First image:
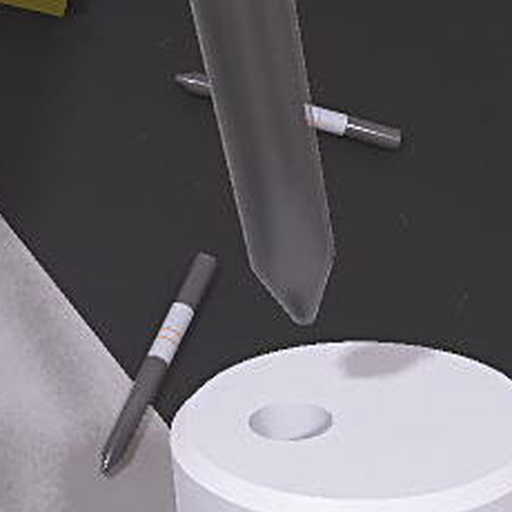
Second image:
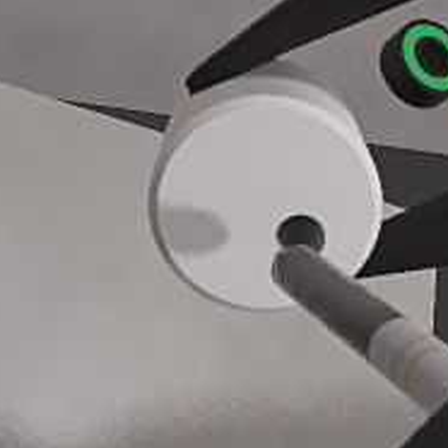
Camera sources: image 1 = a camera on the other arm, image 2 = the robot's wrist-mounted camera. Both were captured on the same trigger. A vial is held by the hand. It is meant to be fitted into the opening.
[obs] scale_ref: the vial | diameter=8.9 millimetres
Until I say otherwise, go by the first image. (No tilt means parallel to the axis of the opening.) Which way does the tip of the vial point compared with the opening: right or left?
Right
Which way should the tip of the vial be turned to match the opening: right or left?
Left
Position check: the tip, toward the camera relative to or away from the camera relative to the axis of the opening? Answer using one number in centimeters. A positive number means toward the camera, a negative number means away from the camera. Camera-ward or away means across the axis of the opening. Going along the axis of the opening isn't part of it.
-0.36
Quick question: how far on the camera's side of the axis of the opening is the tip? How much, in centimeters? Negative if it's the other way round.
-0.36
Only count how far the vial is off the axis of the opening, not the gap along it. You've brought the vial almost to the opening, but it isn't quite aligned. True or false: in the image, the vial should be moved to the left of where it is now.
True
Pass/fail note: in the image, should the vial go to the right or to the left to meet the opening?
To the left
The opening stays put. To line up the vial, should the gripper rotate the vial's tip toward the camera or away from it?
Rotate the tip 16.0° toward the camera.
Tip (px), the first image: (304, 318)
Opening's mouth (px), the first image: (290, 420)
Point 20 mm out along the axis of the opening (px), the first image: (284, 245)
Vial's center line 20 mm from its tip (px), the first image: (272, 153)
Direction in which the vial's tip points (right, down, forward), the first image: [0.12, 0.69, 0.71]
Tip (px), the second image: (280, 256)
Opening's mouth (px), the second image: (300, 238)
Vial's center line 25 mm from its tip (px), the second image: (332, 296)
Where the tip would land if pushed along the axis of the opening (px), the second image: (278, 239)
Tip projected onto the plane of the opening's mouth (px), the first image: (307, 406)
